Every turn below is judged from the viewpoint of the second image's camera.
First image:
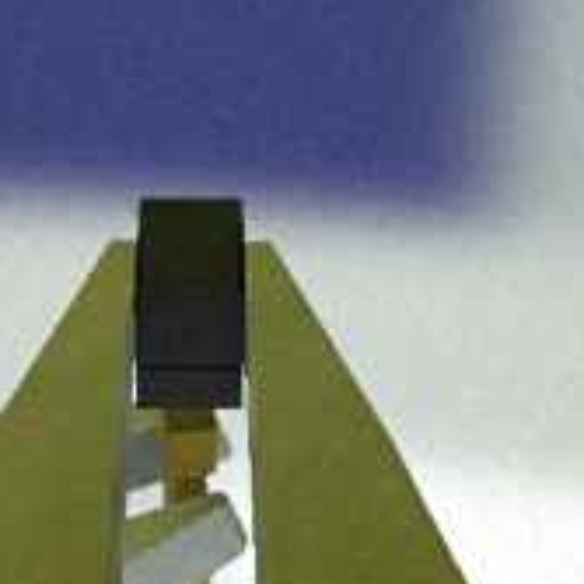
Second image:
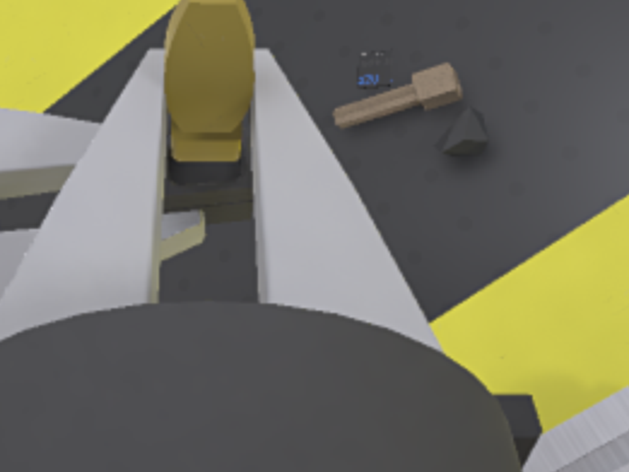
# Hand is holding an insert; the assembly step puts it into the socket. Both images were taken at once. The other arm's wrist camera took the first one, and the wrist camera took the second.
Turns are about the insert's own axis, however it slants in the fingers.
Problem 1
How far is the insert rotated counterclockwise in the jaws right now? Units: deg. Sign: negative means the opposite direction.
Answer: 0
